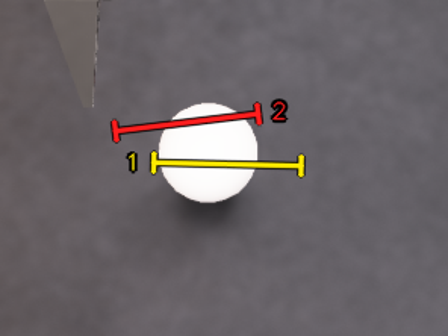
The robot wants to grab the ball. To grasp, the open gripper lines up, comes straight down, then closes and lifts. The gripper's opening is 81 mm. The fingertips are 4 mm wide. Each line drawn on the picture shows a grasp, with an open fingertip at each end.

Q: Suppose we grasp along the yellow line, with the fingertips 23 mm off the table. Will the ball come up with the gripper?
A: Yes
